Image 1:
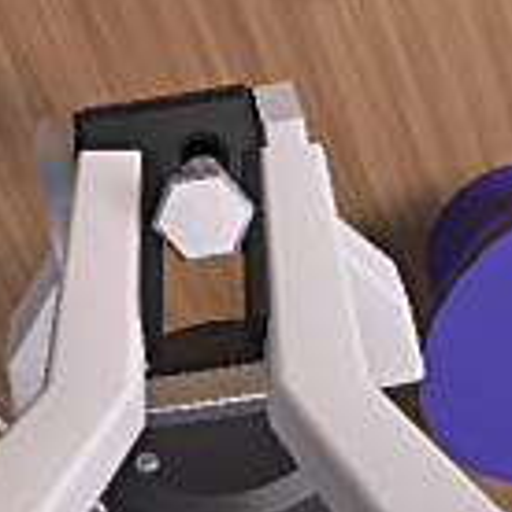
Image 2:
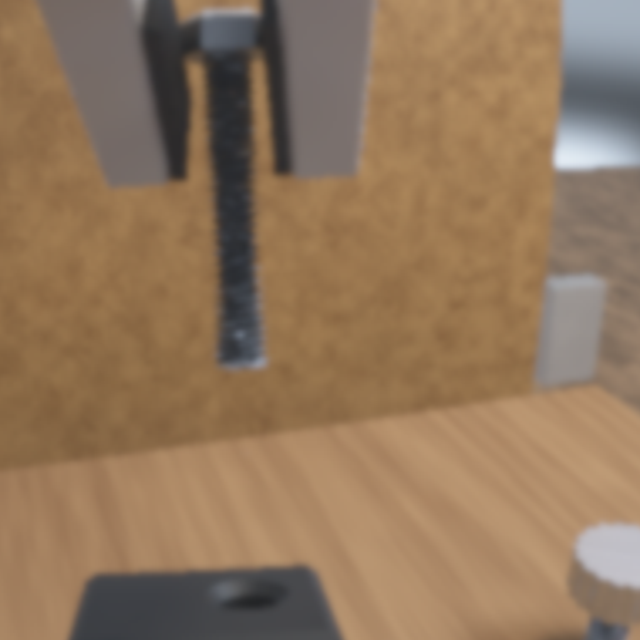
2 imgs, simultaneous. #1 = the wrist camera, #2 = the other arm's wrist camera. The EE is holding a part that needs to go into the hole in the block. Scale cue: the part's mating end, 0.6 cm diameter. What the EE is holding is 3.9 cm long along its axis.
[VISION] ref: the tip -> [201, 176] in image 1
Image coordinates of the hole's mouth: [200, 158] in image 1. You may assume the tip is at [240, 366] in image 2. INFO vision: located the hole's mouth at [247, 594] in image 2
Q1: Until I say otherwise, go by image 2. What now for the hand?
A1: It's lined up and straight, so slide it straight in.
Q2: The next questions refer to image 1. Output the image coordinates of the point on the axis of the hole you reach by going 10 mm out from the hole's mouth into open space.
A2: [201, 164]
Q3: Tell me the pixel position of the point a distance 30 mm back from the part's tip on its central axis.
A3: [202, 206]
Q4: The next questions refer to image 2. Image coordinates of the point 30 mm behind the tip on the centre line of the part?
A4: [228, 94]
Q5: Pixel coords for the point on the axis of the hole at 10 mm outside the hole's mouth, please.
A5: [245, 512]
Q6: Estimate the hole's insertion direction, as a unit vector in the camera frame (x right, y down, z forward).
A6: [0.05, 0.99, 0.13]
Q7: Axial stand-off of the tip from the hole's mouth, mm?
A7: 26.7 mm
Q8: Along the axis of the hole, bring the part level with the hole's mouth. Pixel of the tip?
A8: [247, 594]
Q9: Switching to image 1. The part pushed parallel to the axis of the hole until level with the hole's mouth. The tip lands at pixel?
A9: [200, 158]
